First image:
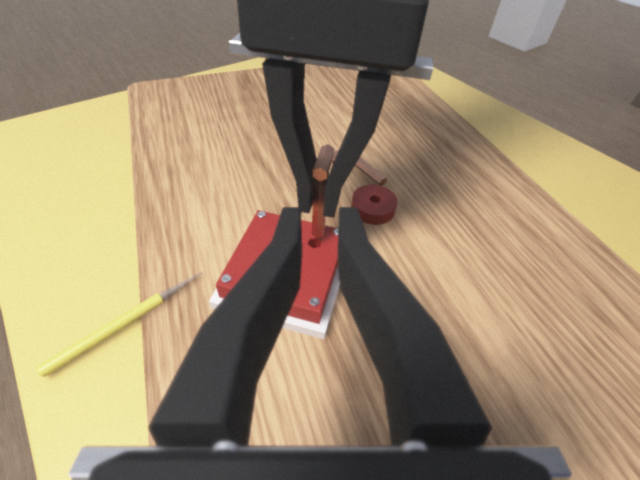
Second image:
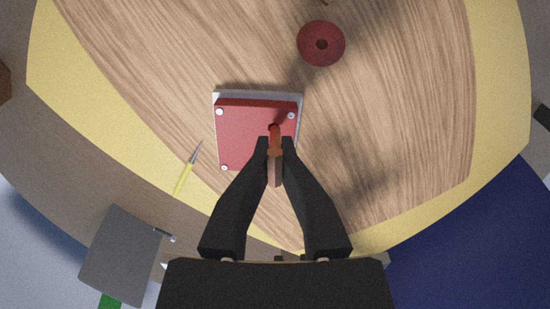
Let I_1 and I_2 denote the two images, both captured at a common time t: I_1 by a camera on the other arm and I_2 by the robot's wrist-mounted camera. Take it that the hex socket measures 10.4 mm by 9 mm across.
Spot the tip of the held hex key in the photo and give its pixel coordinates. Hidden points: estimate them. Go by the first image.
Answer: (318, 233)

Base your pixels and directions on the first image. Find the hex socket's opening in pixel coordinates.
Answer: (315, 242)

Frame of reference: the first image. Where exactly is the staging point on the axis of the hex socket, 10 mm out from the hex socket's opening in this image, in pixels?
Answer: (315, 233)

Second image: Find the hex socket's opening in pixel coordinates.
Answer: (273, 127)

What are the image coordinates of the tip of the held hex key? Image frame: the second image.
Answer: (275, 129)

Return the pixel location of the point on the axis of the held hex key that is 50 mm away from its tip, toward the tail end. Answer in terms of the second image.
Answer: (274, 169)

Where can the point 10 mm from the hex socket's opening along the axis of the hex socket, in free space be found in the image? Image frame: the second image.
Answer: (273, 134)

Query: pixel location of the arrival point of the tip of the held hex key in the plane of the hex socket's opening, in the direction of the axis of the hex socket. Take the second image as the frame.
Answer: (275, 125)

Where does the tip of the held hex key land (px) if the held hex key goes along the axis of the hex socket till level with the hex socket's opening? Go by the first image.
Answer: (317, 240)

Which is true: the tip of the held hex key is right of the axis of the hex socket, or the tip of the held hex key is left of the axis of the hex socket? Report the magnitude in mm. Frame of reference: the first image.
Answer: Right, 1.9 mm

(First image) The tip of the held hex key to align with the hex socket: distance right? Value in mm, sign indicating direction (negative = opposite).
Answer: -1.9

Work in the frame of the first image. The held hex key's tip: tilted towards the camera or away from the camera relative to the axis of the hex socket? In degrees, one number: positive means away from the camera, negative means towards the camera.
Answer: 0

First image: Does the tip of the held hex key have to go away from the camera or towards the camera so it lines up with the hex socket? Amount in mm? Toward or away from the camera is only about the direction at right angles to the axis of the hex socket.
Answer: Towards, 2.5 mm

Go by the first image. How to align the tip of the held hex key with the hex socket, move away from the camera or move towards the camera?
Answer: Towards
